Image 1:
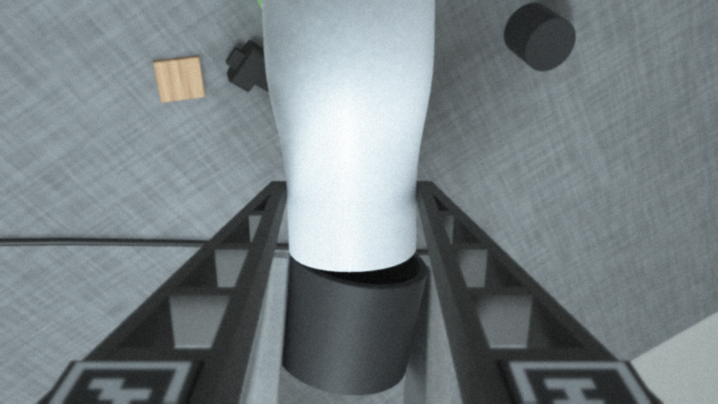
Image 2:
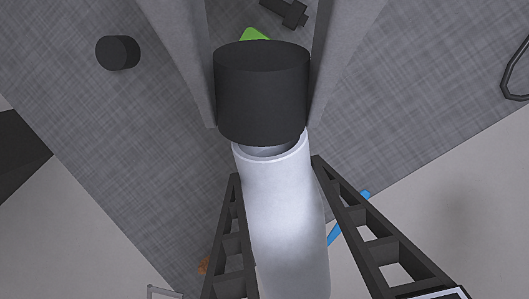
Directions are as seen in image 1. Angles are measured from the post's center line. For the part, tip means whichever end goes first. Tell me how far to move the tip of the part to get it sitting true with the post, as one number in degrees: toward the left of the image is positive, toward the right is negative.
10°
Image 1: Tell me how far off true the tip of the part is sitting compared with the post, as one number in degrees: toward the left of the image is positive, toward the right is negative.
-10°
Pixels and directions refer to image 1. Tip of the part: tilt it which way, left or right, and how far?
10° to the left
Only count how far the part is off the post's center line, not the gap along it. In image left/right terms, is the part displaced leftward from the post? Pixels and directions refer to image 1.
No
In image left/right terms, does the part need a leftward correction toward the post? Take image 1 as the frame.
Yes
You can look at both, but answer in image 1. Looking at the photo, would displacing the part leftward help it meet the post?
Yes
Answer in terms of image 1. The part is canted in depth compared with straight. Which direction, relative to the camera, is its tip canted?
Toward the camera
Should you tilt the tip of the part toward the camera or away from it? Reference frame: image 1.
away
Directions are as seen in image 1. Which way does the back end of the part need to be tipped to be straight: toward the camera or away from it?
The back end needs to be tipped toward the camera.
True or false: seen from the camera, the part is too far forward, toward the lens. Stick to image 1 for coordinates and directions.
False
